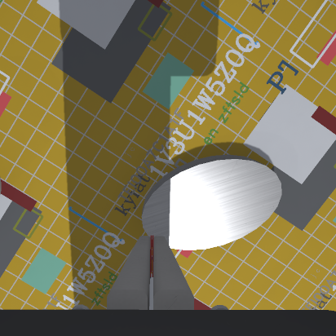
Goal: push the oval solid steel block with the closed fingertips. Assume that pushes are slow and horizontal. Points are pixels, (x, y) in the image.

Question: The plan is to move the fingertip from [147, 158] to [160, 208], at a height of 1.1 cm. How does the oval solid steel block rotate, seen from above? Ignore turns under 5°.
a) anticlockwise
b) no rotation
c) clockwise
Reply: a
